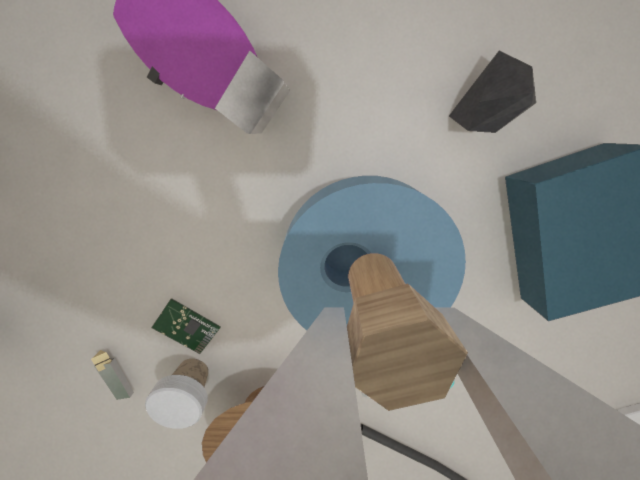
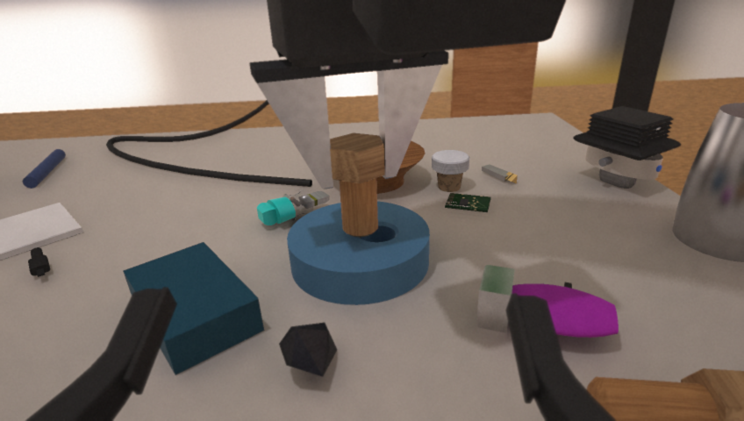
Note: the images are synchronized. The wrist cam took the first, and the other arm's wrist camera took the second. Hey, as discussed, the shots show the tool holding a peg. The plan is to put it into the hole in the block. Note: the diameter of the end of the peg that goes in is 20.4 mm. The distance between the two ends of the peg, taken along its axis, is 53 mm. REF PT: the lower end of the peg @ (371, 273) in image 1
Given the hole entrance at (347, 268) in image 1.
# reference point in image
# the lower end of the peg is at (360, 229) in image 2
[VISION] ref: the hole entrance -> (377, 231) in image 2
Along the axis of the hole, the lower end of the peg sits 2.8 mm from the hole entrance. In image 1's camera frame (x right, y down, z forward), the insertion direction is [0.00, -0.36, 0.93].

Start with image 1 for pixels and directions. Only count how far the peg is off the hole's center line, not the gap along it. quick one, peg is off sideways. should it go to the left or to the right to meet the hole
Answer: to the left

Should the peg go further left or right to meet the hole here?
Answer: left

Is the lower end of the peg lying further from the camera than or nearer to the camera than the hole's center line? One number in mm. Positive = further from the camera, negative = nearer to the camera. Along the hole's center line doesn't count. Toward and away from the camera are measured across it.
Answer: 4

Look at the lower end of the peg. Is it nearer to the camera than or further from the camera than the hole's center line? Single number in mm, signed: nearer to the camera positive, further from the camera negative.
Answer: -4
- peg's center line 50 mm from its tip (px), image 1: (403, 360)
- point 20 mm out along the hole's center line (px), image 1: (352, 292)
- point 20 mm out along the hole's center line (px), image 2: (376, 200)
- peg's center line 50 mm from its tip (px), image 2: (356, 147)
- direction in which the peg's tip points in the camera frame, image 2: [0.03, 0.89, 0.46]
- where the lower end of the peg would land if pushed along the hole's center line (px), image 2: (360, 234)
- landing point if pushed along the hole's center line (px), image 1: (370, 270)
